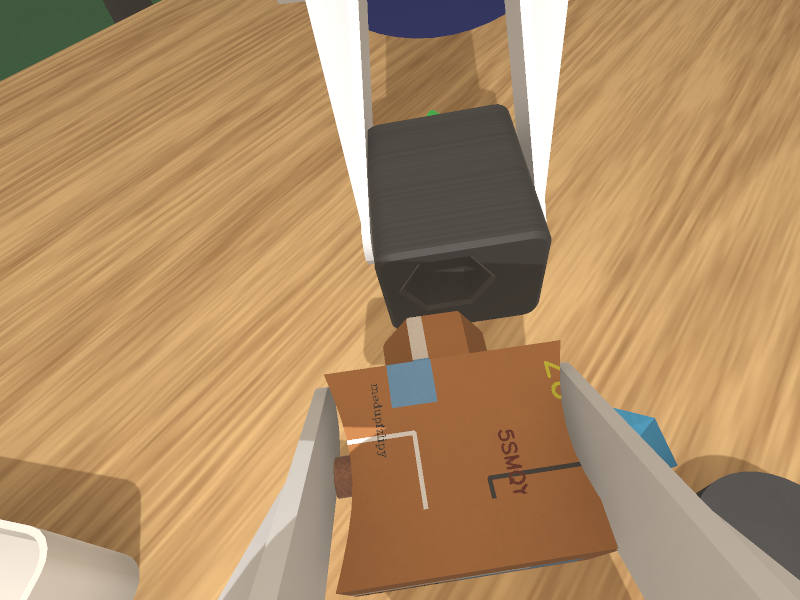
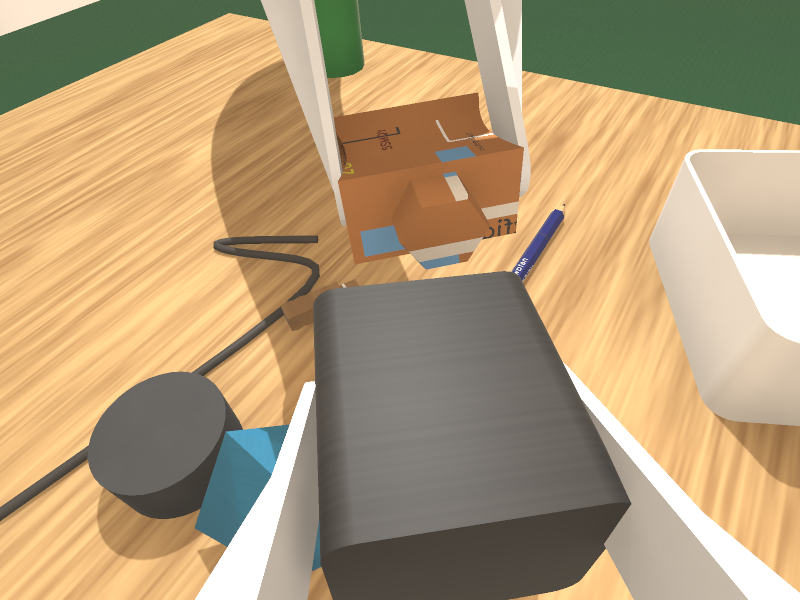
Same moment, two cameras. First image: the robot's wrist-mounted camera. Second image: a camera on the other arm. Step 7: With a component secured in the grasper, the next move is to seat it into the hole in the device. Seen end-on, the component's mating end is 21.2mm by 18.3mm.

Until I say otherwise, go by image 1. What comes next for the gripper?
Tilt the component's tail end 2 deg left, pivoting on its leading end. Twist it 5 deg counterclockwise, as seen from its tail end. Shift the component 5.3 mm right and 9.5 mm to the far side. Then guide it straight in.
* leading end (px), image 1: (432, 335)
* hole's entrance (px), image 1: (447, 285)
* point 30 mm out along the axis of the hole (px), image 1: (467, 400)
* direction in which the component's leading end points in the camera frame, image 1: [-0.13, -0.83, 0.54]
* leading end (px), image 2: (446, 236)
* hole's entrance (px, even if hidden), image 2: (436, 325)
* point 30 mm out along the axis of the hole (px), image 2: (412, 240)
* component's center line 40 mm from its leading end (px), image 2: (409, 153)
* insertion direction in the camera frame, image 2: [0.15, 0.68, -0.71]
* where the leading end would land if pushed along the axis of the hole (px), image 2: (466, 290)
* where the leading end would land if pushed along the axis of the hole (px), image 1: (422, 266)
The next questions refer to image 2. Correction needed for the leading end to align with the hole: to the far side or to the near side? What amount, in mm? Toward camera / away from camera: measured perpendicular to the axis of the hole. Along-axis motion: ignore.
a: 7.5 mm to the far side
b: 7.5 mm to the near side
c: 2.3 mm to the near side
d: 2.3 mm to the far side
a
